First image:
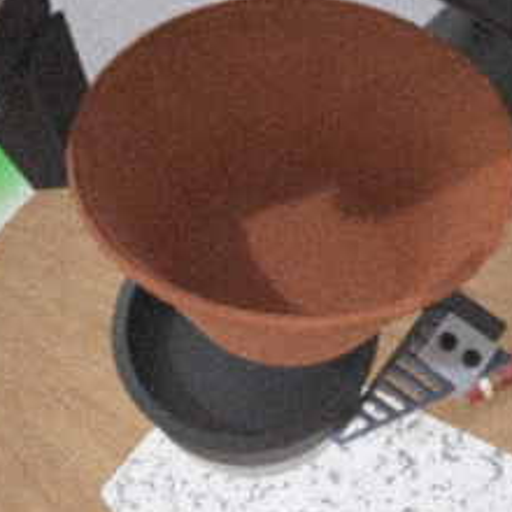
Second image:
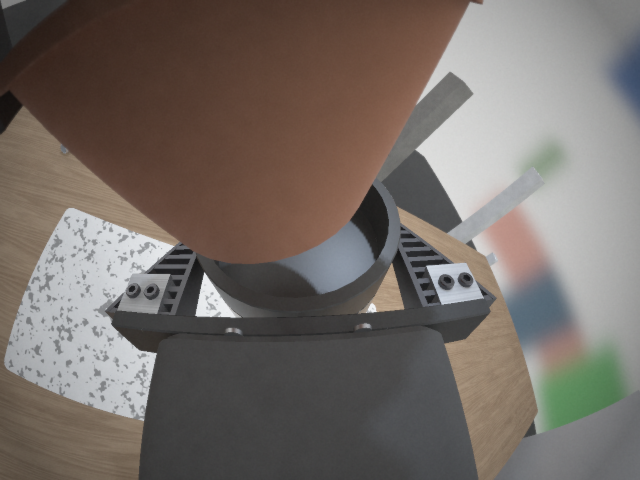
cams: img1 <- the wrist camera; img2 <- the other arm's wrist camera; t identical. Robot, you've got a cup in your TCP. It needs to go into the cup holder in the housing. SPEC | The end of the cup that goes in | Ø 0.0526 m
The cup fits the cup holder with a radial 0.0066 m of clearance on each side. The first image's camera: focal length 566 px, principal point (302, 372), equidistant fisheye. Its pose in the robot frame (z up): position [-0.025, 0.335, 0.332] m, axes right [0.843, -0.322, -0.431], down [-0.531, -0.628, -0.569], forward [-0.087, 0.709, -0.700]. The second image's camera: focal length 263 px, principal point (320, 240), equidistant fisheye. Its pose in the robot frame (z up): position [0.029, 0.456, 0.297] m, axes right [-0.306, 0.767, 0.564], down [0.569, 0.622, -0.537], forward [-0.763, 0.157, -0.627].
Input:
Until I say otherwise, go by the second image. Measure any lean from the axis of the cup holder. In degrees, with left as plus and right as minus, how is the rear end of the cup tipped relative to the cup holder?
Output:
+2°
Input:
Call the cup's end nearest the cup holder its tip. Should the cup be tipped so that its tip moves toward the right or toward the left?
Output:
Its tip should move toward the left.
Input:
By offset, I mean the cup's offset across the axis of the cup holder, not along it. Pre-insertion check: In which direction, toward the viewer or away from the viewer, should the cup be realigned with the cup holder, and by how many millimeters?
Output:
Away from the viewer, 9 mm
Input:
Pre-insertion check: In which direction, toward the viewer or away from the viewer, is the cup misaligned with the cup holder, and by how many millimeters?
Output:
Toward the viewer, 9 mm
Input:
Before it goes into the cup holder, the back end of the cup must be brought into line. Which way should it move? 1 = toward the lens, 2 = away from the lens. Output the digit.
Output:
2
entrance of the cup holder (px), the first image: (243, 317)
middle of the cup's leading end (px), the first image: (287, 259)
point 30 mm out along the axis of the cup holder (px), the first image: (232, 261)
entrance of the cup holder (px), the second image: (295, 210)
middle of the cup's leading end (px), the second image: (261, 173)
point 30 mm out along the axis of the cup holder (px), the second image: (291, 135)
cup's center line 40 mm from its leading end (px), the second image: (234, 10)
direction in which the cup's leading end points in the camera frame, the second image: [0.00, 0.56, 0.83]
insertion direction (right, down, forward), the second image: [-0.03, 0.59, 0.81]
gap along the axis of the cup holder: 25 mm
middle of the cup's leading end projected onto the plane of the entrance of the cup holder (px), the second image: (271, 233)
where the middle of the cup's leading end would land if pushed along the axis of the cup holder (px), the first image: (288, 306)
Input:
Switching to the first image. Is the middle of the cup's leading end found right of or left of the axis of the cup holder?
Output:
right
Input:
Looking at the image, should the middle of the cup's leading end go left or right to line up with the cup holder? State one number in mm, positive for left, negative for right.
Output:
13
